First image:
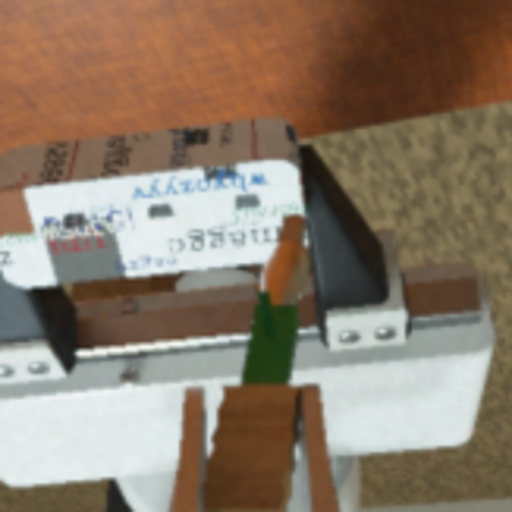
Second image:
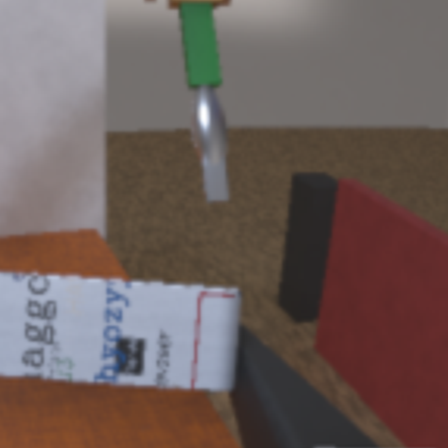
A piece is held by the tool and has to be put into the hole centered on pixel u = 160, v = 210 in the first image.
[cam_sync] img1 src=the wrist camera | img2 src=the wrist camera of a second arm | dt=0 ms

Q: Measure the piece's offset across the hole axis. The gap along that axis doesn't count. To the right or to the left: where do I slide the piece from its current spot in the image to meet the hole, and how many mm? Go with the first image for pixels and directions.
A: To the left, 22.4 mm
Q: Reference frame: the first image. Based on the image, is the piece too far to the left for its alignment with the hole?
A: No
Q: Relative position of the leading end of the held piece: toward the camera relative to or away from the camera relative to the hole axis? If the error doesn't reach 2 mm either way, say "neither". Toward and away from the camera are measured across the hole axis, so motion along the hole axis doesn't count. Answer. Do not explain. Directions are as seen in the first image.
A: toward
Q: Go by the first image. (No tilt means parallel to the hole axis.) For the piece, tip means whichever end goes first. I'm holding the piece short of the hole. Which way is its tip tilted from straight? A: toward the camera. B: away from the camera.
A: A
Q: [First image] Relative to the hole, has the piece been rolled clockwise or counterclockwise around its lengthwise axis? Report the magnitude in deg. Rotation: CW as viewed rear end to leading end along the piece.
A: Hard to tell from this view: probably between 10.0 deg clockwise and 26.0 deg counterclockwise. I'd look again from closer, or from another side.
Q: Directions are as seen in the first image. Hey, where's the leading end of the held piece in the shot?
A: (293, 220)
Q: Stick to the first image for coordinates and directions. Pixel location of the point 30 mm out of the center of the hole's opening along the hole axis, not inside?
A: (150, 314)
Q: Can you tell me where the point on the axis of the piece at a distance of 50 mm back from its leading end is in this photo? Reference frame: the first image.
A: (251, 462)
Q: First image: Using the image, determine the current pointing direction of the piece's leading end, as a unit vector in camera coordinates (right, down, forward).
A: [0.14, -0.65, 0.74]
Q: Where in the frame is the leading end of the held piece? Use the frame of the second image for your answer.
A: (216, 201)
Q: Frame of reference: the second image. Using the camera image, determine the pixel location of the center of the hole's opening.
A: (86, 281)
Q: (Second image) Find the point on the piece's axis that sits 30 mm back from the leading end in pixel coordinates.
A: (200, 48)
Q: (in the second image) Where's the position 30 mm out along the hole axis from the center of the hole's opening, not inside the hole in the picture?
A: (98, 115)
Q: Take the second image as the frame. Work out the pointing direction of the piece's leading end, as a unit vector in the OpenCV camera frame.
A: [0.08, 0.99, 0.06]
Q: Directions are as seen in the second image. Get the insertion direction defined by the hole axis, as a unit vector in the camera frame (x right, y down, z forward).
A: [-0.07, 1.00, 0.00]
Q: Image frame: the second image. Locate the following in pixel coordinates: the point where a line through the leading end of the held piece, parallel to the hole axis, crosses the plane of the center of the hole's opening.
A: (211, 292)
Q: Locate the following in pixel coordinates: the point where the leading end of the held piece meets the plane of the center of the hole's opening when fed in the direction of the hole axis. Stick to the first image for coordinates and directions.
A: (289, 166)
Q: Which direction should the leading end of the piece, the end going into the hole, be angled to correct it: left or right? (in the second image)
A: left
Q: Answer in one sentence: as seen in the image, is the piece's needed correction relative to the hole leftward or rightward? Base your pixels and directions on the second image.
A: Its needed correction is leftward.
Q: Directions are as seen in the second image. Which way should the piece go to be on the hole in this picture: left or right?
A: left
